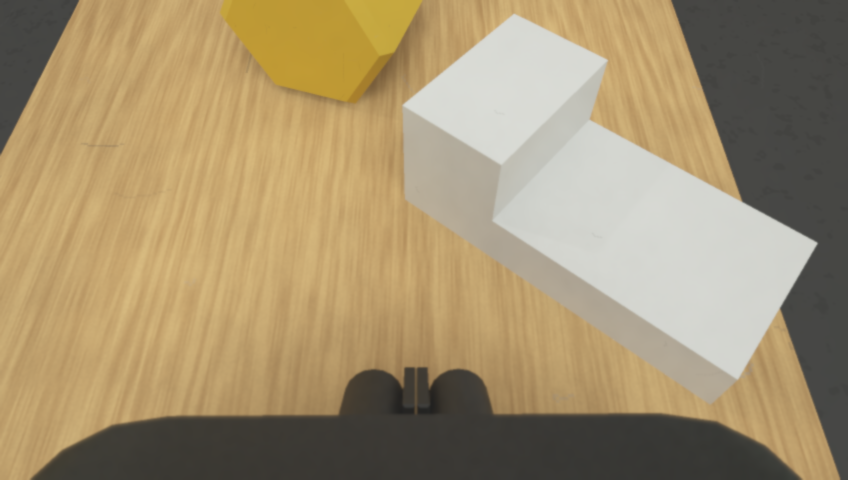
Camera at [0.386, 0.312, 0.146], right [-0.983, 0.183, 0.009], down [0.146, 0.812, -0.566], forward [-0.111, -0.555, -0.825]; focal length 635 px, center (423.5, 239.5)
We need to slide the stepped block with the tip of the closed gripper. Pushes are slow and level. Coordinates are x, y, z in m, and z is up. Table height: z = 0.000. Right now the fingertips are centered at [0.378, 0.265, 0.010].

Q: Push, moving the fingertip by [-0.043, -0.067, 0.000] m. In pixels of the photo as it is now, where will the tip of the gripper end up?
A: [524, 157]

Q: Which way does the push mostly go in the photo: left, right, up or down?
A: up

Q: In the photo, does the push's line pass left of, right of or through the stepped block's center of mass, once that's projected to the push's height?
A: Left of it

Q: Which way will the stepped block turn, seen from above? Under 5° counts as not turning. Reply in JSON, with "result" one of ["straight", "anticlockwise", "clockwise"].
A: {"result": "clockwise"}
